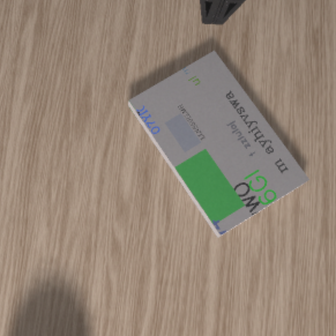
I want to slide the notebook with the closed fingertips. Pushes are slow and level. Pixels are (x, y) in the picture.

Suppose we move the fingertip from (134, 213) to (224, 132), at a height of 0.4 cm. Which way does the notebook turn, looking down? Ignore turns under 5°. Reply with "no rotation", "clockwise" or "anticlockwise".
no rotation
